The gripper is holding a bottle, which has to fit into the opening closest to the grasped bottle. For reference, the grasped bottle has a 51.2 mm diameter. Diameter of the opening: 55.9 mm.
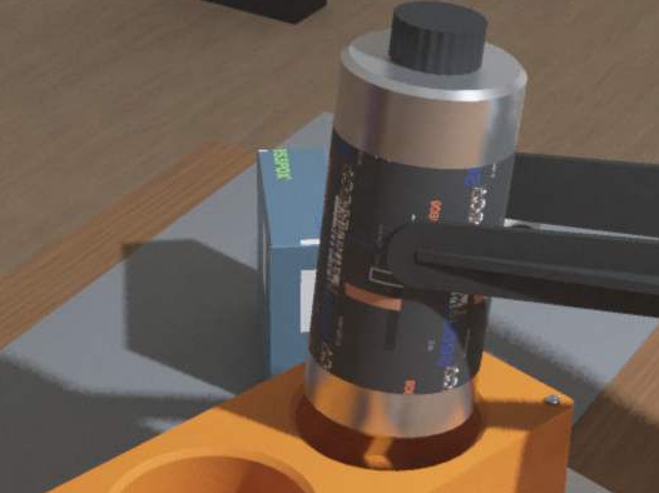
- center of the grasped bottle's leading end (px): [388, 397]
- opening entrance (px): [388, 411]
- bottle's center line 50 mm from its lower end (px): [409, 247]
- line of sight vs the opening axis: 55°
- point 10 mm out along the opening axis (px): [389, 384]
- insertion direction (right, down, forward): [-0.02, 0.84, 0.54]
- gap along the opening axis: 5 mm
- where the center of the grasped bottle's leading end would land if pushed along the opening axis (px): [387, 411]
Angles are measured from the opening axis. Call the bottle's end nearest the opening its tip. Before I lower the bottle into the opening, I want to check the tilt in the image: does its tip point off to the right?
No
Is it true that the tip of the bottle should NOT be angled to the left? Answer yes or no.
yes
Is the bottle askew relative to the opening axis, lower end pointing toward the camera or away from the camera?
toward
